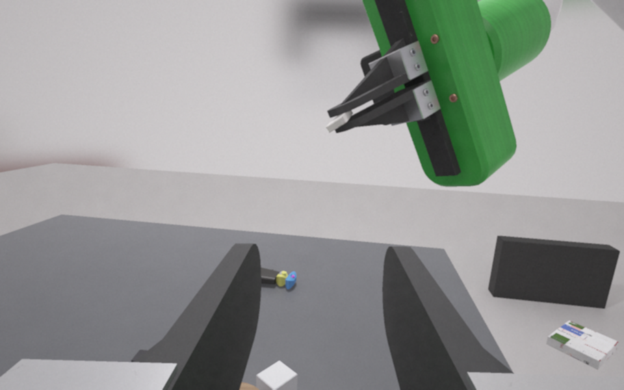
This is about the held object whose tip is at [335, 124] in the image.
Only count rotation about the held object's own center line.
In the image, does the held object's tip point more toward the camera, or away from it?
toward
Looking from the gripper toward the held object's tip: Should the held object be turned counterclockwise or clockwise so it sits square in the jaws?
counterclockwise
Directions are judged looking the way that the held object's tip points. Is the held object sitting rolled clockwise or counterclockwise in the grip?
clockwise
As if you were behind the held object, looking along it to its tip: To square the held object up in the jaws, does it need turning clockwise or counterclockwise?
counterclockwise
